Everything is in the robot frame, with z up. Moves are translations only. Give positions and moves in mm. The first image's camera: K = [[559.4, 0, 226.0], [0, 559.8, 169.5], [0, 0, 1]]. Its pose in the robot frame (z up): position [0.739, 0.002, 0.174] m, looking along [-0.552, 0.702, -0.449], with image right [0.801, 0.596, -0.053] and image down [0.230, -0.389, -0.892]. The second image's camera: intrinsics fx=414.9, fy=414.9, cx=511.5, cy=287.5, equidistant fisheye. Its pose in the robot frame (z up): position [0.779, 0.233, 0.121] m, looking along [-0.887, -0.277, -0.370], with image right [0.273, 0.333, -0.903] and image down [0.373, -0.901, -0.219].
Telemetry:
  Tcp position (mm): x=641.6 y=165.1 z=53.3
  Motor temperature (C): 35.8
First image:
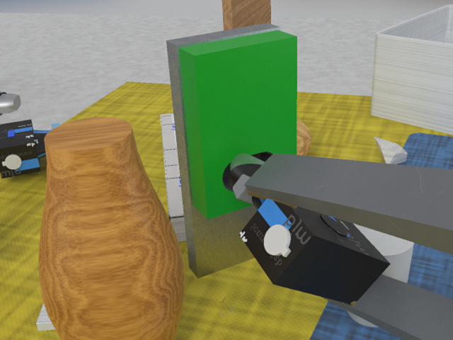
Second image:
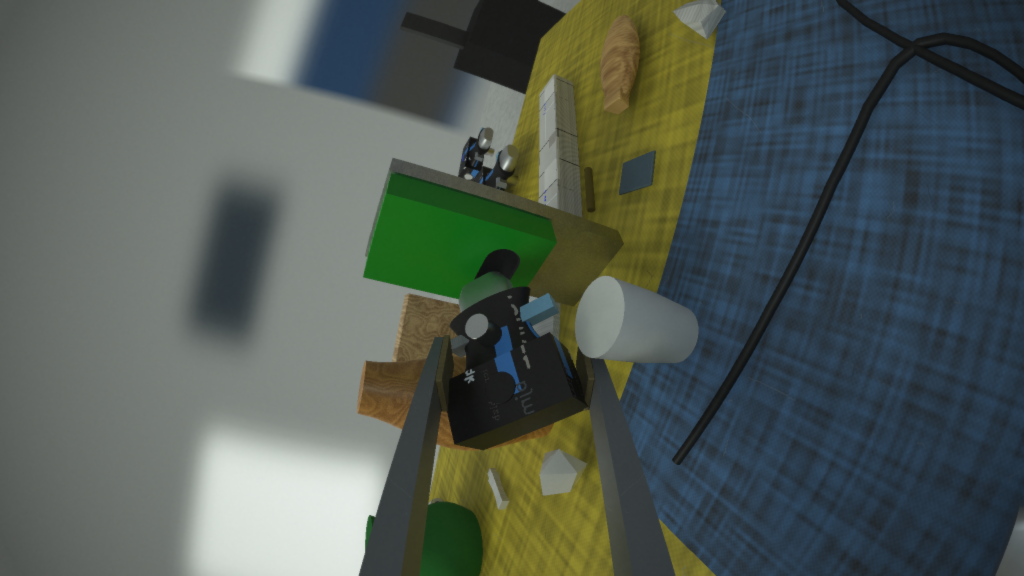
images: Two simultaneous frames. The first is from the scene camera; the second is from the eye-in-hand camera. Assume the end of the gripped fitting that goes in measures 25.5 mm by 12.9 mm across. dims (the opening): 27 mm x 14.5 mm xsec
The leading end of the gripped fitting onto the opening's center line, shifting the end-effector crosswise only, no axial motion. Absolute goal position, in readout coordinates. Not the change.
x=643.3 y=168.6 z=47.4
